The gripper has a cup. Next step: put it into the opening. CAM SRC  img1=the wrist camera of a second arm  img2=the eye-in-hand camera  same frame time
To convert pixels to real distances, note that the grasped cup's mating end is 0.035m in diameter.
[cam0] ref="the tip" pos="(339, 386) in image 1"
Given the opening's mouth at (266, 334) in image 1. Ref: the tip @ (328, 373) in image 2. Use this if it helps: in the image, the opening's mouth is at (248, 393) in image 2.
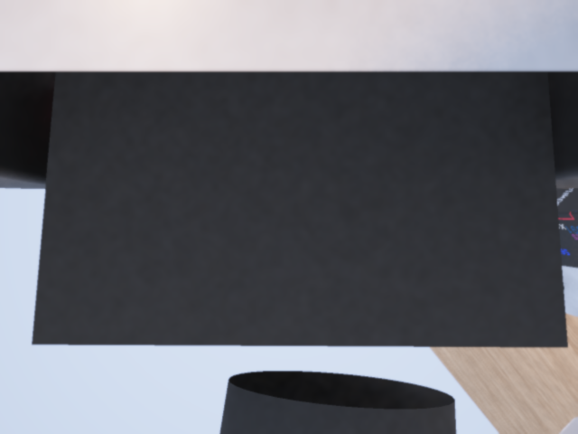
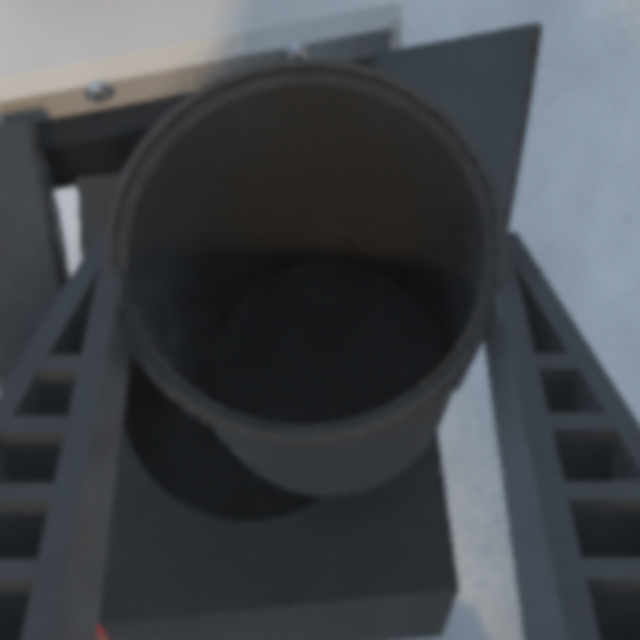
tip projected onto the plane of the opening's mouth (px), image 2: (328, 389)
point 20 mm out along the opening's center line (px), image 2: (244, 350)

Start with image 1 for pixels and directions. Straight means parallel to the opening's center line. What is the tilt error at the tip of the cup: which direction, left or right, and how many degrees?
Right, 4°

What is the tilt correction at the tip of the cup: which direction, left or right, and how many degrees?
Left, 4°
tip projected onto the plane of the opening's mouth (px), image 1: (339, 335)

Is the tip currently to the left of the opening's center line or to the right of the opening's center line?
right

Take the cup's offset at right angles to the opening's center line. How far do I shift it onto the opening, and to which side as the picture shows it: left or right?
11.5 mm to the left
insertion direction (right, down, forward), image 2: [0.02, 0.43, 0.90]
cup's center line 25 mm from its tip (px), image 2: (319, 323)

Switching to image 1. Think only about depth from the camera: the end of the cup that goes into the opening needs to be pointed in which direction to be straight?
Away from the camera

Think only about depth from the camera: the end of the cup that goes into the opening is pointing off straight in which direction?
Toward the camera

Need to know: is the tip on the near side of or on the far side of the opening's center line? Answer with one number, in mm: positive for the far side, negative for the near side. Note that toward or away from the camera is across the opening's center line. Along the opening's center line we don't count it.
2.2

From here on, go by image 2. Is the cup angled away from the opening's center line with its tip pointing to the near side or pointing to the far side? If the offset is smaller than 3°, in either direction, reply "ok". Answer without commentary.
ok

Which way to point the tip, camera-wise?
Toward the camera.
